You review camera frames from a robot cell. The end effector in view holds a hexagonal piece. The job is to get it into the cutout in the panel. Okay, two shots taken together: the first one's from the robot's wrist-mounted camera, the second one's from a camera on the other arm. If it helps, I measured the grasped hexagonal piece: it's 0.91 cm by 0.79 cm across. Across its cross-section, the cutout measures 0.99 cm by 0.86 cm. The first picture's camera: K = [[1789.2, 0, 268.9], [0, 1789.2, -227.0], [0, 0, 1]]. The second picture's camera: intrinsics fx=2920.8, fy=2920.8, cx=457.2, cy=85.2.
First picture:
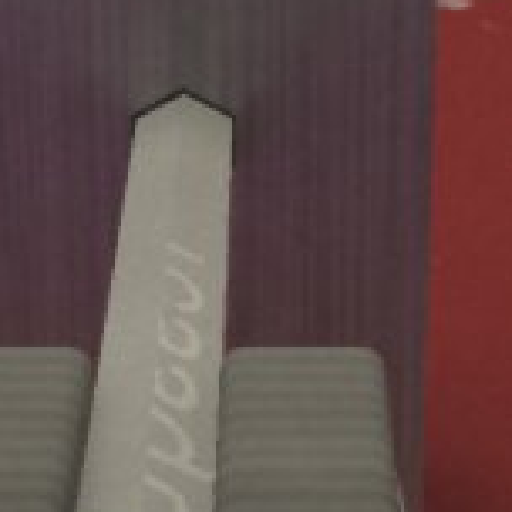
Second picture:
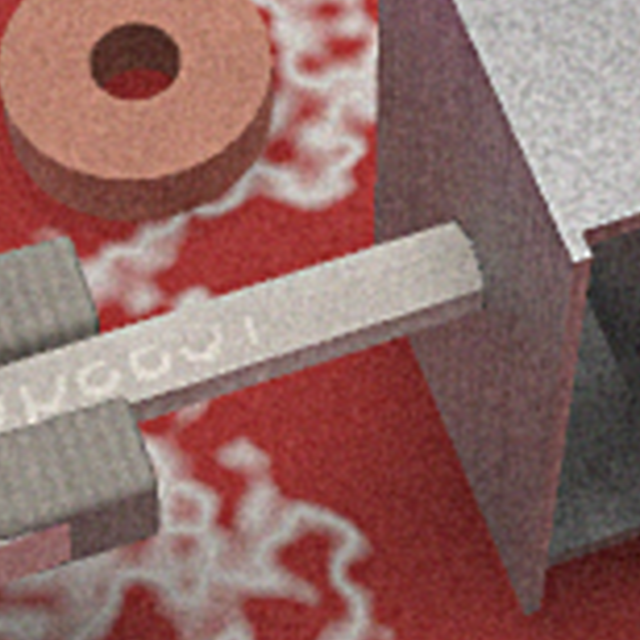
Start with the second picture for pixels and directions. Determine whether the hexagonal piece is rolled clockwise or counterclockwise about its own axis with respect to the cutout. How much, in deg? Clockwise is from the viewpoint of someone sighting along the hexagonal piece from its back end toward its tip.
0°
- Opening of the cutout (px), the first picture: [183, 141]
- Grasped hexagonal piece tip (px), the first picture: [185, 144]
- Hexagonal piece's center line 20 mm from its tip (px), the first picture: [172, 279]
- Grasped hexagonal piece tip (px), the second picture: [468, 265]
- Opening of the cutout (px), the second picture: [469, 263]
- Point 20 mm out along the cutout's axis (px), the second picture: [277, 326]
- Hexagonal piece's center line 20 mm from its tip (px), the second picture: [275, 328]
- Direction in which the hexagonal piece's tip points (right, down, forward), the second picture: [0.93, -0.29, 0.21]
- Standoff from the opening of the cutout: 0.2 mm
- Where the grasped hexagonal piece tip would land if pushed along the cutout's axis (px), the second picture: [470, 264]
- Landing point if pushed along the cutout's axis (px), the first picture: [185, 143]
